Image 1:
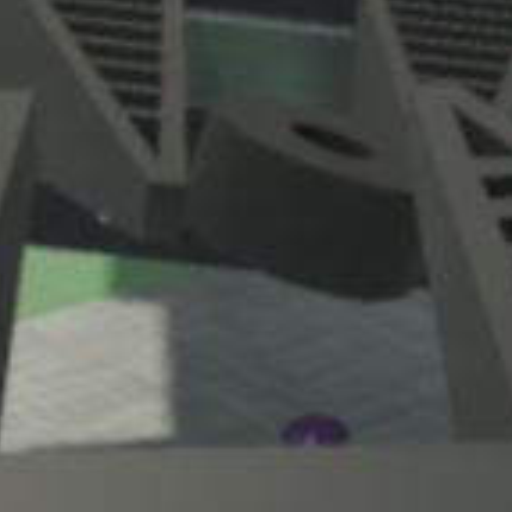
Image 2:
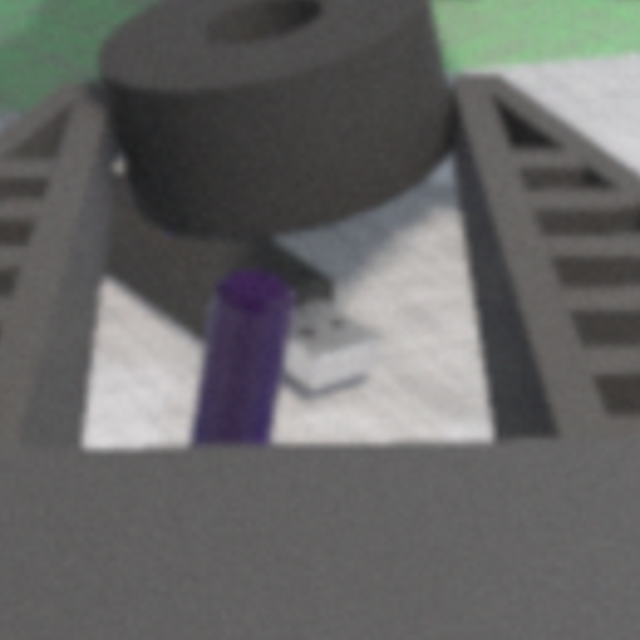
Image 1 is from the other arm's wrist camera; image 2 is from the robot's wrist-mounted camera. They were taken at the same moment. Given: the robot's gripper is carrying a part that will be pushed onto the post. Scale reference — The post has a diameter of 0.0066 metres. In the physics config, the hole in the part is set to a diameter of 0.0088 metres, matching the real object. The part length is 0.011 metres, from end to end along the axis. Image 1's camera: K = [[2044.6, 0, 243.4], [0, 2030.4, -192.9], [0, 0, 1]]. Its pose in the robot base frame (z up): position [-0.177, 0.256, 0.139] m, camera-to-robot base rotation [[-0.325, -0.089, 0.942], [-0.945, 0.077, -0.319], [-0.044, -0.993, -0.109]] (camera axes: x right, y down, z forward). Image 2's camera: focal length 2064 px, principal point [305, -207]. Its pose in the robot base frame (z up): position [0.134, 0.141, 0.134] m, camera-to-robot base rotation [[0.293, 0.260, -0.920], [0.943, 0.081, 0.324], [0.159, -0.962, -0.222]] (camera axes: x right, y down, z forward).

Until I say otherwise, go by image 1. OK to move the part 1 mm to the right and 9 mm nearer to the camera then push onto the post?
Not yet. Swing the part's tail end 21° to the left, pivoting on its leading end. Then make that move, and push it straight on.
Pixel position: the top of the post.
[315, 424]
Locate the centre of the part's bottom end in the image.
[294, 247]
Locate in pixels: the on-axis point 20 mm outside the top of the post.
[306, 217]
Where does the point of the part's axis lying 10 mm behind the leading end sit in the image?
[328, 152]
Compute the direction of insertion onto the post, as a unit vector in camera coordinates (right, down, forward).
[0.04, 0.99, 0.11]
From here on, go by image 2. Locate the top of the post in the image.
[256, 285]
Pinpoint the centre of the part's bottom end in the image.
[295, 163]
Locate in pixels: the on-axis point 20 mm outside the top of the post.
[297, 45]
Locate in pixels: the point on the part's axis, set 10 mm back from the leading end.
[266, 35]
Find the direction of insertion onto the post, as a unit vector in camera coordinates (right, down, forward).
[-0.16, 0.96, 0.22]
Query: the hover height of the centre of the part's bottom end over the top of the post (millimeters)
14
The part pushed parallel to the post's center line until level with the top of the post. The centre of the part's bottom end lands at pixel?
[265, 341]
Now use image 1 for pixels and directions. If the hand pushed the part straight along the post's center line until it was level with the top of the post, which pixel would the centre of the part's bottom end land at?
[300, 388]
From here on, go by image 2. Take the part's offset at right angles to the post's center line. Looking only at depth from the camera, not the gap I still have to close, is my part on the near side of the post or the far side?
It's on the near side.
